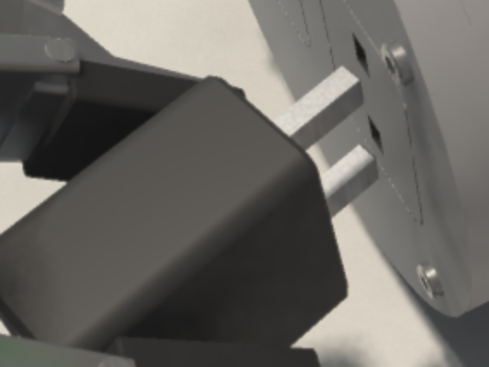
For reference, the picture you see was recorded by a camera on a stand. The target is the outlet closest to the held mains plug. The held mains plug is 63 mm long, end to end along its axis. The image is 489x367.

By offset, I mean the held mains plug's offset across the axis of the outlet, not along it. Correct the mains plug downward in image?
No
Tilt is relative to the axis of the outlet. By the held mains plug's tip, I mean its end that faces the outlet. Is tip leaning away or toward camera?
away
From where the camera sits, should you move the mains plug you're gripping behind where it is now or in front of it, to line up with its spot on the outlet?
Behind
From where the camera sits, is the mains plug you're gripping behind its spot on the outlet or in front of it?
In front
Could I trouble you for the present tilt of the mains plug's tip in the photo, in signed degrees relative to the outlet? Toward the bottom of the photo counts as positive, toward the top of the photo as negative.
-14°
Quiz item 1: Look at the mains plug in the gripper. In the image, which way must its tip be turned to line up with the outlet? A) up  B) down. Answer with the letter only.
B
